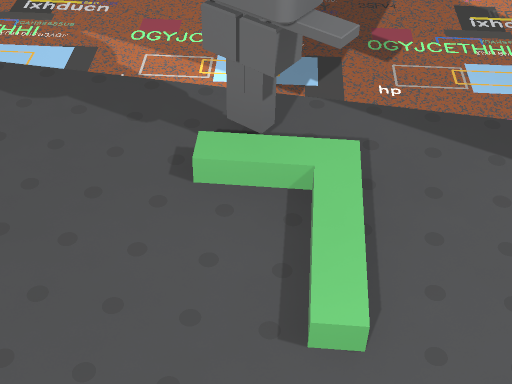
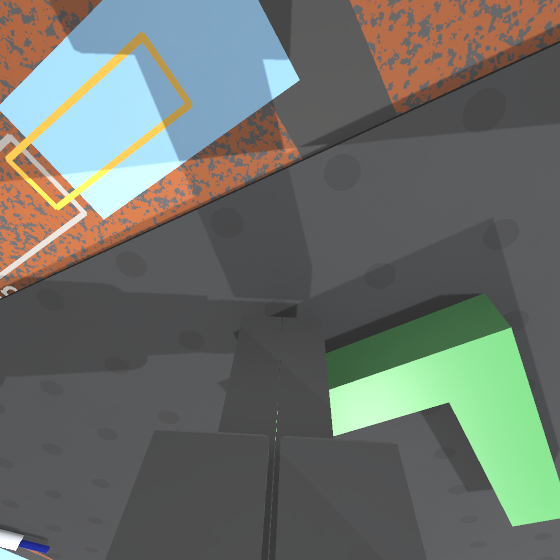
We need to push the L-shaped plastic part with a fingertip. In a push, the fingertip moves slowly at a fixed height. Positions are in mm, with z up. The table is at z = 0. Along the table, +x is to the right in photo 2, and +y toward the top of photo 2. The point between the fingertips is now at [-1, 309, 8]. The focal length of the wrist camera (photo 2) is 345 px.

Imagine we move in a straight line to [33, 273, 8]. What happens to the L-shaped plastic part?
It slides, and turns counterclockwise by about 10° (seen from above).

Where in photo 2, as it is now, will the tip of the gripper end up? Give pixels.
[373, 409]
